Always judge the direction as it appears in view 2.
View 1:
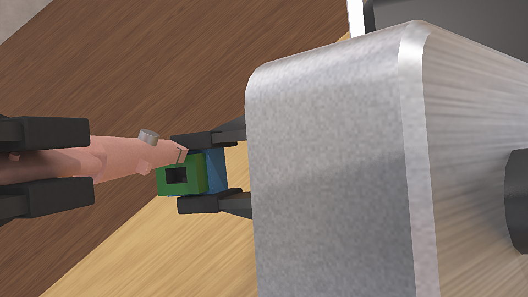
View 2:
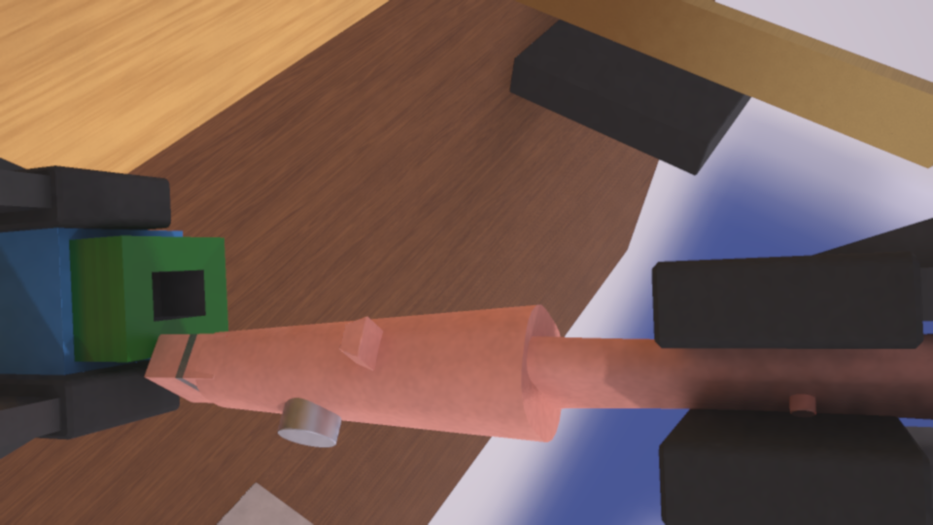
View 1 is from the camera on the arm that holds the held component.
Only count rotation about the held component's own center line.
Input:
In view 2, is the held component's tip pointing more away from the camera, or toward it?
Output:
away
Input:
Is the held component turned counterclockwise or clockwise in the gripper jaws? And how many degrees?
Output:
clockwise, 28°
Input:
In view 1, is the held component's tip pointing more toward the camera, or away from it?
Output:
away
